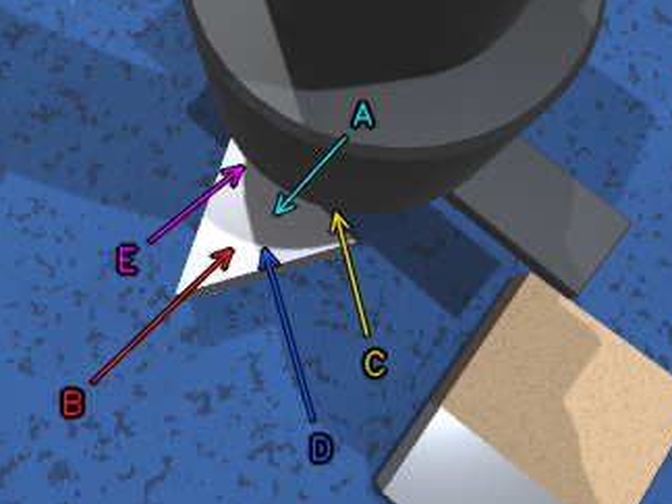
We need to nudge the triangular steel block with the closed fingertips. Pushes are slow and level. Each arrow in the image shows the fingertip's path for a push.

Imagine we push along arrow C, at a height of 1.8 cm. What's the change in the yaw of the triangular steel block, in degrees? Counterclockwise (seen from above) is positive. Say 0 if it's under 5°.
30
